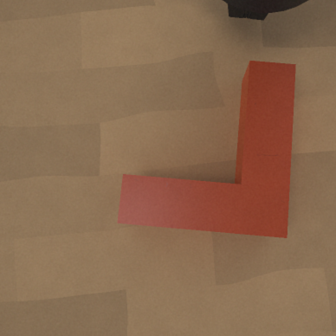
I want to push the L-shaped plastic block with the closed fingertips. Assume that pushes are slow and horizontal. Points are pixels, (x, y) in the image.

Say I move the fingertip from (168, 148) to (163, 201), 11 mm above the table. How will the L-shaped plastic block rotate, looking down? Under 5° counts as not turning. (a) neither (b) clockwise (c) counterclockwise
c
